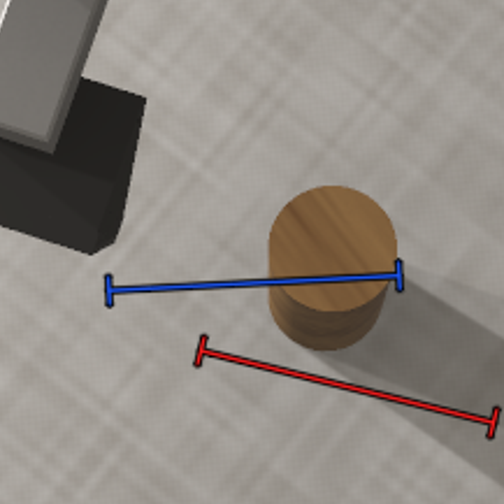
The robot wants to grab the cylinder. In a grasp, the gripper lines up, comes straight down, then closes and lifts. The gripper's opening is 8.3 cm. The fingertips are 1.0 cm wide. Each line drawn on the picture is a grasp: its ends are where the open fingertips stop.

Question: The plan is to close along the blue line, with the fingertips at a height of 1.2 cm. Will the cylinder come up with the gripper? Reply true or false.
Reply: true
